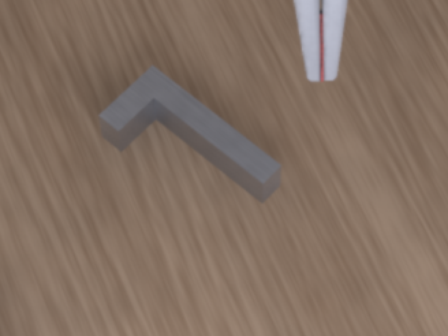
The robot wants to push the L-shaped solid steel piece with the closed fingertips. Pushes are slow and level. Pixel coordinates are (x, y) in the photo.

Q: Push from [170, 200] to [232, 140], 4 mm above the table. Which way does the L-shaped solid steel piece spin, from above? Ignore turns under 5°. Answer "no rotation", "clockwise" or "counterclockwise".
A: counterclockwise
